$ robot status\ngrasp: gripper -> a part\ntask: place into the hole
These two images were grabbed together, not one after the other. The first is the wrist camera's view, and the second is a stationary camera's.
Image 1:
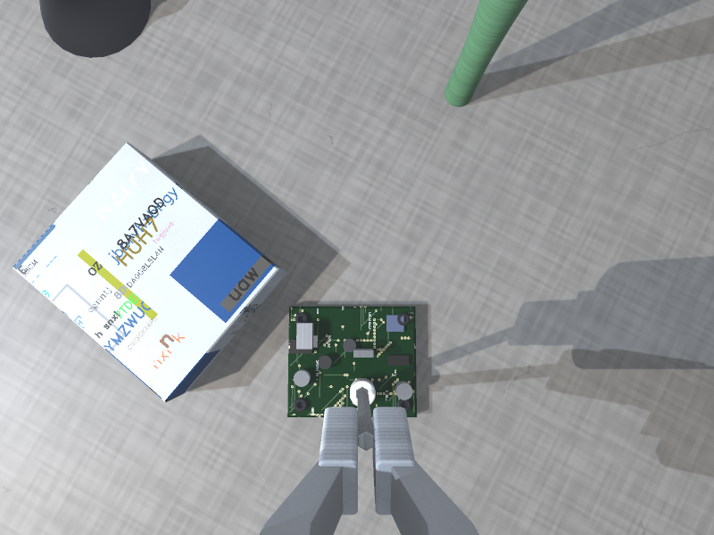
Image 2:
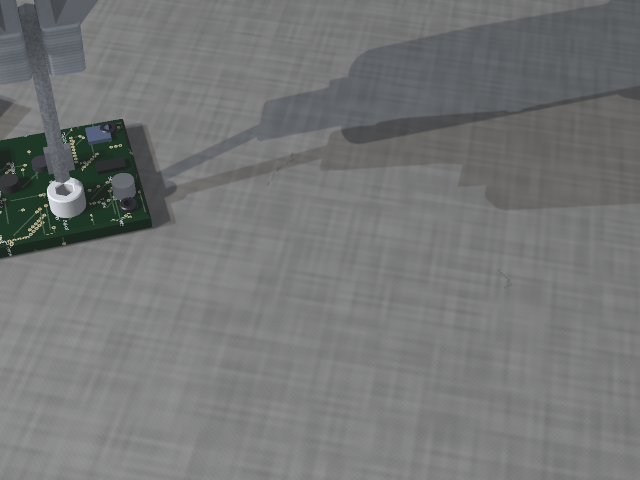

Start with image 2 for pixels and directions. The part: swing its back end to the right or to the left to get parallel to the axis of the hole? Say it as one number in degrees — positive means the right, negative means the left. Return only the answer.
-0.1

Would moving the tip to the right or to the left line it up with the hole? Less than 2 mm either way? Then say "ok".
ok

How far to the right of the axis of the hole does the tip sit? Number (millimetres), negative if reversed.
0
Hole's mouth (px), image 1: (362, 393)
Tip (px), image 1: (362, 396)
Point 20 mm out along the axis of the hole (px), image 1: (363, 404)
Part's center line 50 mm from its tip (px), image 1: (365, 431)
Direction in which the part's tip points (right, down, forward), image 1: [0.00, 0.10, 1.00]
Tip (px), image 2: (62, 178)
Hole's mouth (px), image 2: (64, 188)
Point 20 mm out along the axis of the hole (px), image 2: (54, 137)
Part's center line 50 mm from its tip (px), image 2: (32, 37)
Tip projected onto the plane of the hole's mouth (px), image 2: (64, 188)
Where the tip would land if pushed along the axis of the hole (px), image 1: (362, 393)
